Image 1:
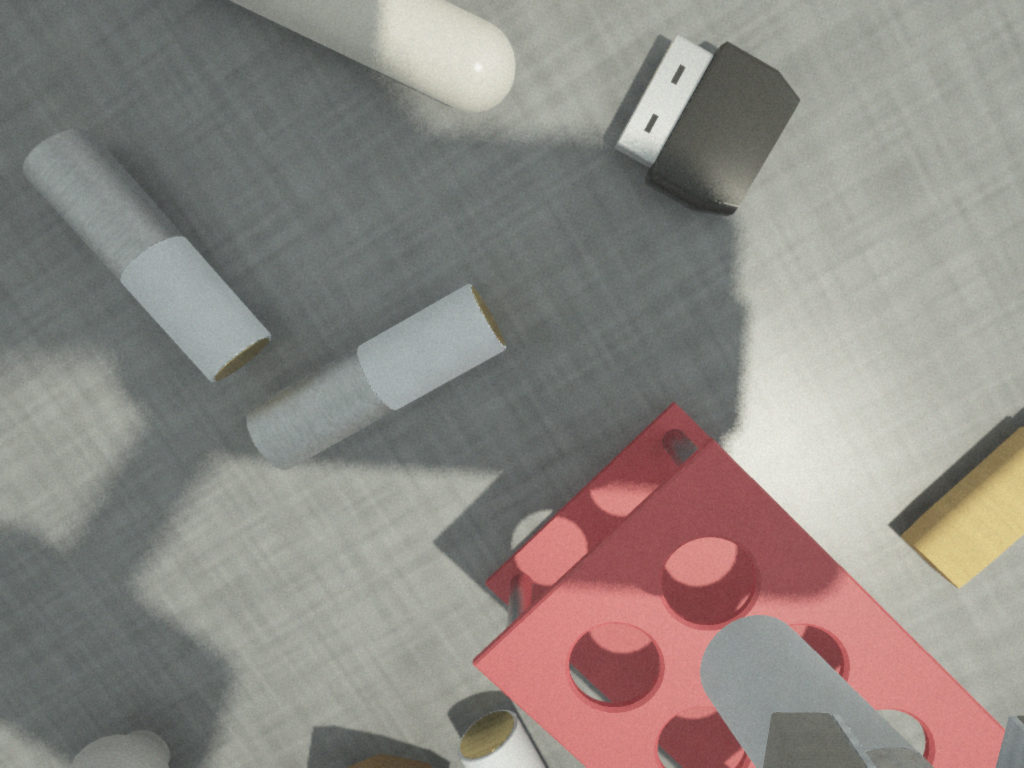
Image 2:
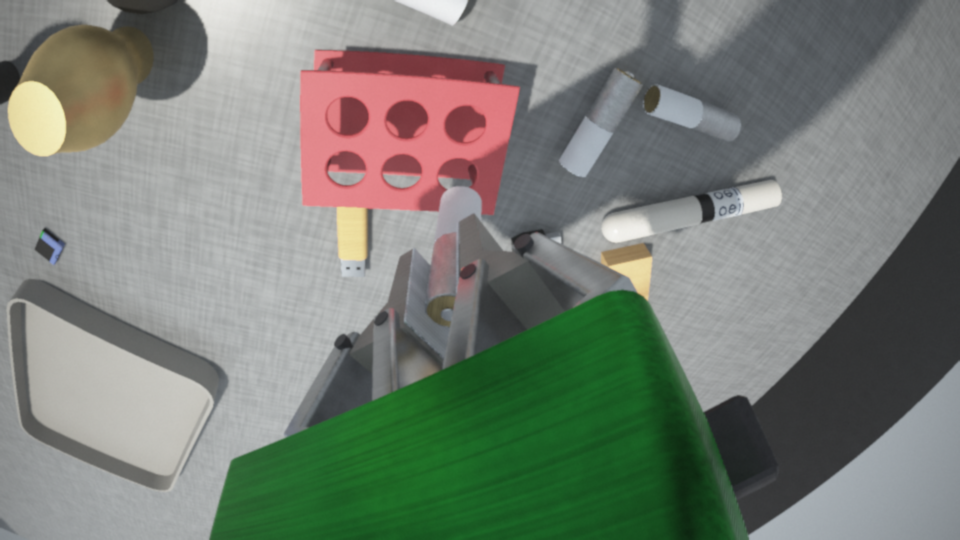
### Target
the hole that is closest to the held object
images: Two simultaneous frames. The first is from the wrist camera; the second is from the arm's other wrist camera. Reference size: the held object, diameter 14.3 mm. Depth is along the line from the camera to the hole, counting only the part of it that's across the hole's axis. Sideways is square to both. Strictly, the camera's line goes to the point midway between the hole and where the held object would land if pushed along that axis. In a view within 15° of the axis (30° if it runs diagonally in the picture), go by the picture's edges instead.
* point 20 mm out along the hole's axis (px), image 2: (463, 203)
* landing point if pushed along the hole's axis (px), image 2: (455, 174)
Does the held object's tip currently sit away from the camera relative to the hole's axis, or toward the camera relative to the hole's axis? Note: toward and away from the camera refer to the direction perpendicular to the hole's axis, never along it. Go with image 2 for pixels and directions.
toward
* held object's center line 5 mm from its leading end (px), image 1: (769, 686)
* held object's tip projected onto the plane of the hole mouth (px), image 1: (710, 590)
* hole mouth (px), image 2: (457, 176)
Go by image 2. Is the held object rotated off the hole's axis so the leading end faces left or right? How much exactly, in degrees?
10.3 degrees right
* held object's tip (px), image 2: (461, 202)
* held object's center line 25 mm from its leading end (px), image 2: (456, 250)
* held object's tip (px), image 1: (749, 662)
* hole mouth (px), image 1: (709, 583)
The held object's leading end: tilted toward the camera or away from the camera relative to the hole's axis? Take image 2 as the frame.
toward
